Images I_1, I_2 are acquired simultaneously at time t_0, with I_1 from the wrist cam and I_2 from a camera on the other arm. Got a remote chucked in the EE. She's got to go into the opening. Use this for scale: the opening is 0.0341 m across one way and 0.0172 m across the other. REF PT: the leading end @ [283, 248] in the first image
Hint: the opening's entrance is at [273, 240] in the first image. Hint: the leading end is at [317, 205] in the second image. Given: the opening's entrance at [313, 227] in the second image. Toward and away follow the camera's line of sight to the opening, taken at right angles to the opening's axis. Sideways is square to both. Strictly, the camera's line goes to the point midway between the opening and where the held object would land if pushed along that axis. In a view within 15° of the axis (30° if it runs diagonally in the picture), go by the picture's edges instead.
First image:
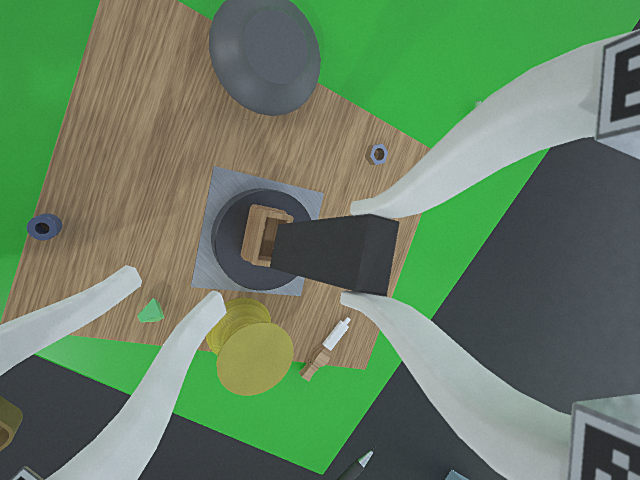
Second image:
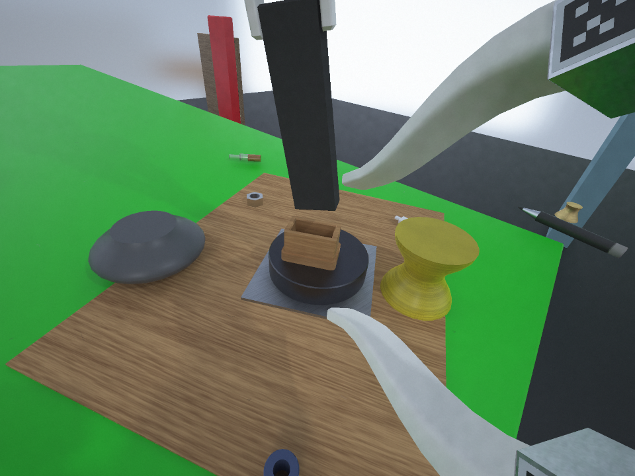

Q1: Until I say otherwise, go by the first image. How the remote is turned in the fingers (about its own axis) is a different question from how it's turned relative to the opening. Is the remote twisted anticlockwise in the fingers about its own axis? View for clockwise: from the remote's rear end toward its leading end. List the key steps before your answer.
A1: Across its leading end, its midline runs from [279, 268] to [287, 228]
Square in the fingers, that would run from [280, 268] to [285, 227]
So it's rolled about 5° clockwise
Answer: No
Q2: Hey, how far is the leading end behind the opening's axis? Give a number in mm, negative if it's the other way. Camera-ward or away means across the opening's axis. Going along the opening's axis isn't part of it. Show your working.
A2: The first image: leading end at [283, 248], opening at [273, 240]
The second image: leading end at [317, 205], opening at [313, 227]
Let g be the gap along the axis, d the offset away from the first image's camera, and s the offset downward in the first image
s ≈ 1.0 mm
In the first image it looks 9.3 mm out along the axis: 0.36 g + 0.93 d = 9.3
In the second image it looks 17.4 mm out along the axis: 0.83 g + 0.47 d - 0.29 s = 17.4
Solving: g = 20.0 mm, d = 2.2 mm
Answer: 2.2
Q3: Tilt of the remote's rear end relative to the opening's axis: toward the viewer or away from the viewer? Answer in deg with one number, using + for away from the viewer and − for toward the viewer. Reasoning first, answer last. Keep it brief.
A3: Leading end at [283, 248]
50 mm back along its center line: [309, 250]
If it were straight, that would be at [311, 265]
The difference has a component of 8.8 px toward the viewer
At about 1.46 px/mm, that's 8.8 / 1.46 = 6.0 mm
Its rear end leans asin(6.0 / 50) = 7° that way, so its leading end points away from the viewer
Answer: -7
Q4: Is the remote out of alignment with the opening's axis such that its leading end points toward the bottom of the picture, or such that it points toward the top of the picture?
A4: Down
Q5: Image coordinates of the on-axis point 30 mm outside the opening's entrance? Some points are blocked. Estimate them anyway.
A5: [286, 248]
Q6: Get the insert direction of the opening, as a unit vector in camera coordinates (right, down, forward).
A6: [-0.45, -0.20, 0.87]
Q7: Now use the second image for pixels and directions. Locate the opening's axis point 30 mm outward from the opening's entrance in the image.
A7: [315, 194]
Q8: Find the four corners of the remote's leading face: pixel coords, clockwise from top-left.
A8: [302, 200], [338, 202], [334, 211], [297, 209]
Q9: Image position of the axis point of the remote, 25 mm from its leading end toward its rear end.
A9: [313, 176]
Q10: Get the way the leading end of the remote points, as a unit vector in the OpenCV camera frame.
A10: [0.11, 0.79, 0.60]
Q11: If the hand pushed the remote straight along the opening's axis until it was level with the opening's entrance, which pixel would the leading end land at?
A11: [315, 227]
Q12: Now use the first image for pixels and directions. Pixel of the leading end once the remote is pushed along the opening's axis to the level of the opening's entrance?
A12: [274, 242]
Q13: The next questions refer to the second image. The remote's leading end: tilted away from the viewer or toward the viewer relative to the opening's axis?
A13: Away
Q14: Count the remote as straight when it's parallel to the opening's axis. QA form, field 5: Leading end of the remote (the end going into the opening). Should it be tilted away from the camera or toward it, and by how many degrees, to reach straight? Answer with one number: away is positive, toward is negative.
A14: -2°
